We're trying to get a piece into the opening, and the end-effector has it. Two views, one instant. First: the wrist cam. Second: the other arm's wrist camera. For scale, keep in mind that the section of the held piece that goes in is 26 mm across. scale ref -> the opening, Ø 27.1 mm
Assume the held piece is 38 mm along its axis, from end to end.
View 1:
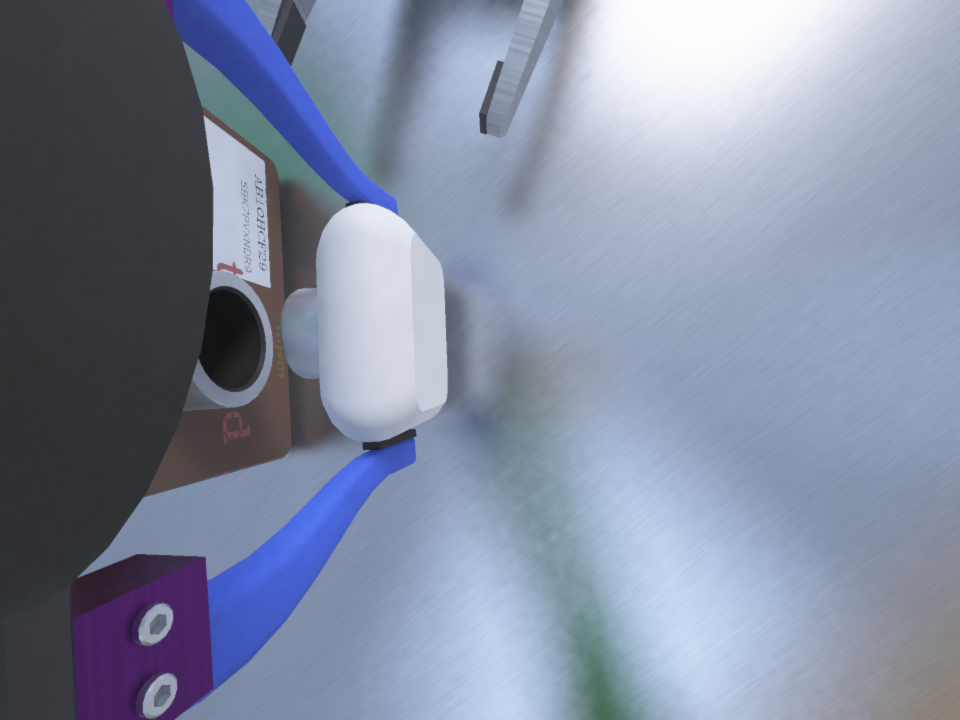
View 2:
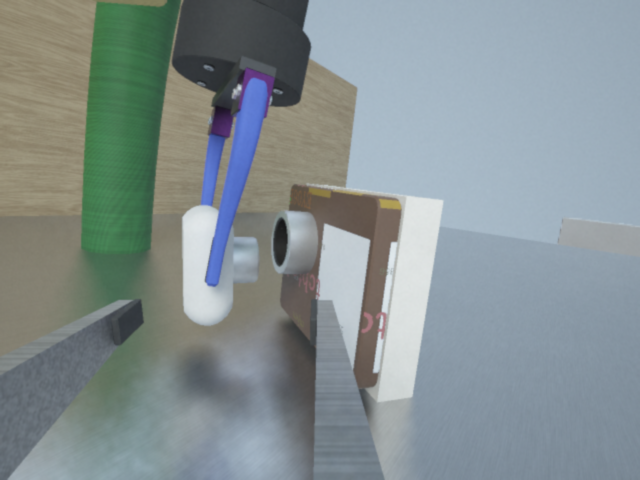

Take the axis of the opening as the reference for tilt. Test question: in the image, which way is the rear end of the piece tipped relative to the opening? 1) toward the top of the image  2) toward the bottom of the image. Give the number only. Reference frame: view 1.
2
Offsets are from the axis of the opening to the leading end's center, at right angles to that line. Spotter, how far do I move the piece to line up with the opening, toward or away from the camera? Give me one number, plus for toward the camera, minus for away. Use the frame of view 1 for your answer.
+10.6 mm
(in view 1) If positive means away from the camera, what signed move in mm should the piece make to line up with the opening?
-10.6 mm
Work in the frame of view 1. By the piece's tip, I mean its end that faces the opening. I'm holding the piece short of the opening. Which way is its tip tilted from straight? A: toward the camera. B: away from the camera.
A
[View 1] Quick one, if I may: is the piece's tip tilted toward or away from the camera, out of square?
Toward
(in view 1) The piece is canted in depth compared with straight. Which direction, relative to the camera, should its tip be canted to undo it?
Away from the camera
